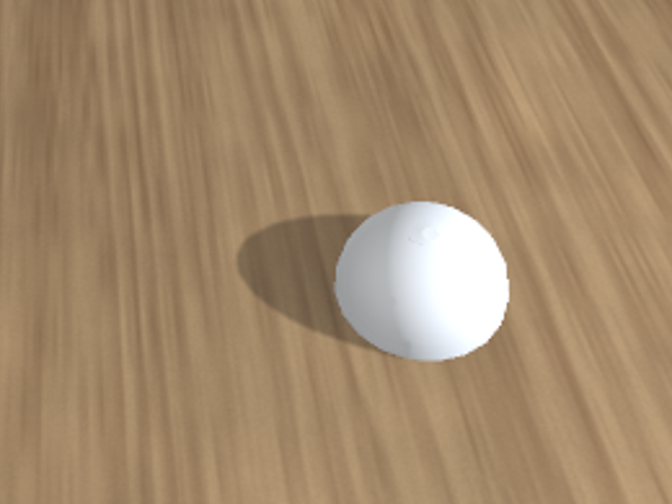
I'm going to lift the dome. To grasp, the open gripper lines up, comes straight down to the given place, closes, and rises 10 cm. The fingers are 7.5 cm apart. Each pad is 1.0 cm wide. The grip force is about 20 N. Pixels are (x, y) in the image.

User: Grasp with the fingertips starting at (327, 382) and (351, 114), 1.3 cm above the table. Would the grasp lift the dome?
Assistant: No.
